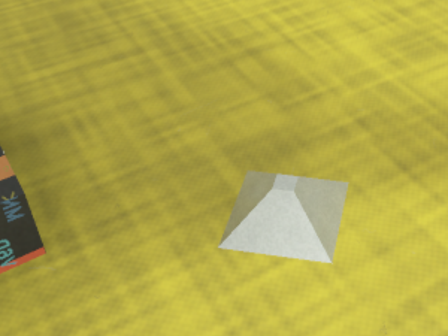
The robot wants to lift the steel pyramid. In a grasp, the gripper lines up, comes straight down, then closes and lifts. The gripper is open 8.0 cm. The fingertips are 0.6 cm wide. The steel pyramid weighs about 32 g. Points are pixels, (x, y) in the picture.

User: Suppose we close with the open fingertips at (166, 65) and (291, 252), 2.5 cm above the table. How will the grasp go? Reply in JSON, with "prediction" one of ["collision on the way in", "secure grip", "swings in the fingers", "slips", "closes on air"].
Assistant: {"prediction": "closes on air"}
